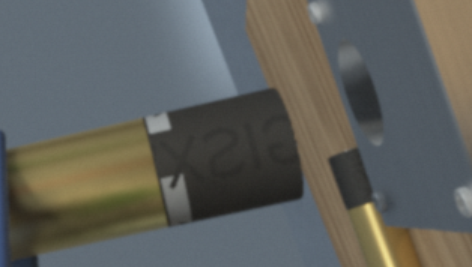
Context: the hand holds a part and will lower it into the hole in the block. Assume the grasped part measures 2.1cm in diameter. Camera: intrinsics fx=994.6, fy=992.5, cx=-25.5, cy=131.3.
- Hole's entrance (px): (359, 92)
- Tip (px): (288, 142)
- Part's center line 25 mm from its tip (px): (152, 172)
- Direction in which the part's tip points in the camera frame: [0.96, -0.23, -0.15]
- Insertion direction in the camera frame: [0.95, -0.30, -0.11]
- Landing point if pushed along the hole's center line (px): (386, 113)
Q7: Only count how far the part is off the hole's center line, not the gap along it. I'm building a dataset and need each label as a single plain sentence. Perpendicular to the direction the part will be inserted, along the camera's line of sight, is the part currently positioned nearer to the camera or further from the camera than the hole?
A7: It is positioned nearer to the camera.
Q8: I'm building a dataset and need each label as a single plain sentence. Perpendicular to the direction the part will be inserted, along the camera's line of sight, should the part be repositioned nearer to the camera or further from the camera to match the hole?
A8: It should be repositioned further from the camera.
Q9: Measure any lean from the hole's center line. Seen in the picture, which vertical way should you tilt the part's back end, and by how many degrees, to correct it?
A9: Down, 4.4°
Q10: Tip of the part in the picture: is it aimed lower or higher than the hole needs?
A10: lower
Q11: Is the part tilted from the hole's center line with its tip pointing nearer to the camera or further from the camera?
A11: Nearer
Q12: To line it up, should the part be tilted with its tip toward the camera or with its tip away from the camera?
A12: Tilt it 1.5° with its tip away from the camera.
